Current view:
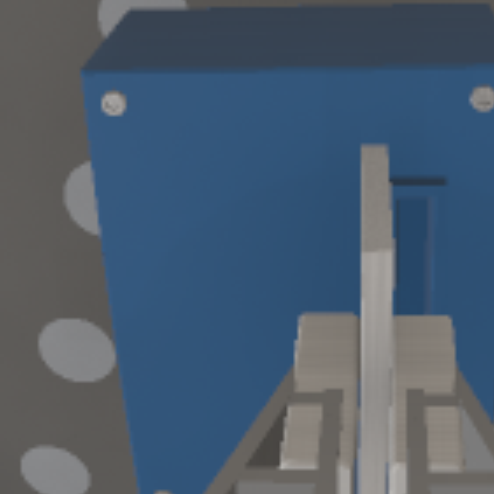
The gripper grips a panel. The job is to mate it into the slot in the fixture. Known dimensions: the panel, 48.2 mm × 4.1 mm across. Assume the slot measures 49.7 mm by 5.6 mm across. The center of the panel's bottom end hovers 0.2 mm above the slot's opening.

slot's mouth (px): (414, 324)
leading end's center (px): (373, 273)
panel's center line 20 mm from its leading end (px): (374, 339)
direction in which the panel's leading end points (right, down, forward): [0.06, -0.28, 0.96]
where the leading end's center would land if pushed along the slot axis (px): (373, 272)

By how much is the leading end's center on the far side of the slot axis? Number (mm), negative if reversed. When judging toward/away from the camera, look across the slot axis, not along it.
-11.1

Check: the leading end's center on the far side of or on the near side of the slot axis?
near side
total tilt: 0°
